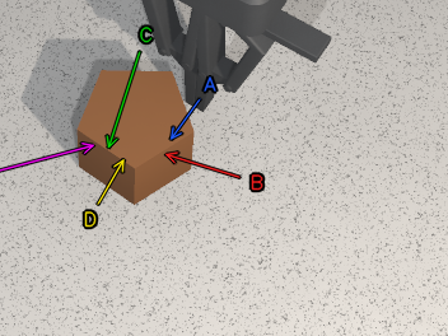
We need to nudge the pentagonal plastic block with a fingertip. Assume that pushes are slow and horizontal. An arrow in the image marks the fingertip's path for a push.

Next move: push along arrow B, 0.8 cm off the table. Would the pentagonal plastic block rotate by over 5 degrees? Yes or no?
No
